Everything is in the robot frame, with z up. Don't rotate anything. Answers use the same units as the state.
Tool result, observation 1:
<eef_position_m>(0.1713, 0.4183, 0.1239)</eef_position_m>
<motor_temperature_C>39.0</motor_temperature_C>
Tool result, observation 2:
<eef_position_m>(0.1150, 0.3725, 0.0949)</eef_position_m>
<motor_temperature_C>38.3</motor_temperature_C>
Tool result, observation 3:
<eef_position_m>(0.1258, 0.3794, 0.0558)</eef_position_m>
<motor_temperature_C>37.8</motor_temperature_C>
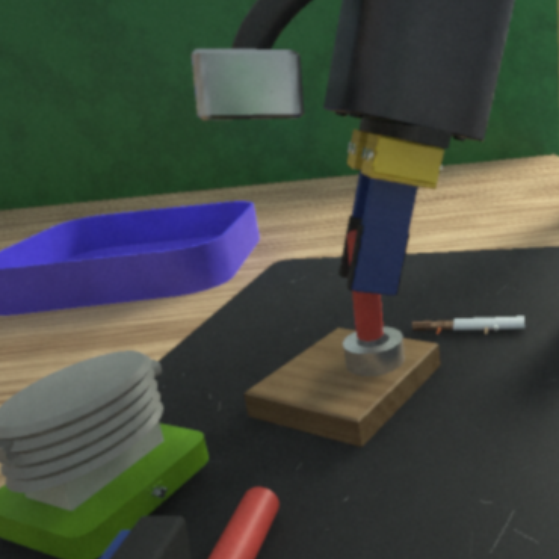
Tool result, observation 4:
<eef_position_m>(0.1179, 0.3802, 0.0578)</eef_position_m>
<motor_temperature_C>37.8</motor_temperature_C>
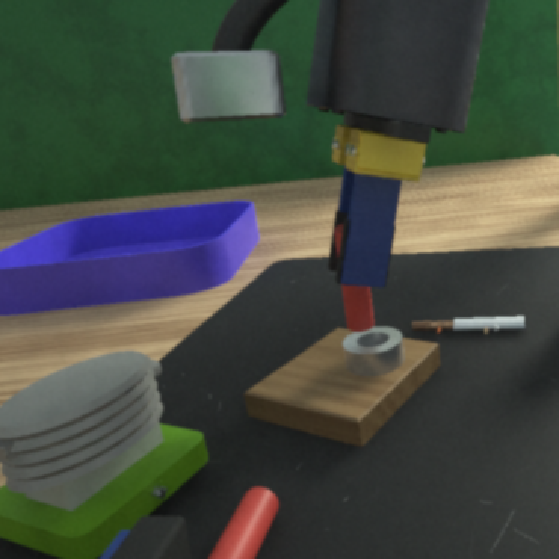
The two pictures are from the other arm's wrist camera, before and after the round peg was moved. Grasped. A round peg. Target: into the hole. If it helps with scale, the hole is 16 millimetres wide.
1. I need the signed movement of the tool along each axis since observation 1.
(-0.0534, -0.0381, -0.0661)
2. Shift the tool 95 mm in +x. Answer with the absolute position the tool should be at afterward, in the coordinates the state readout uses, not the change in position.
(0.2129, 0.3802, 0.0578)
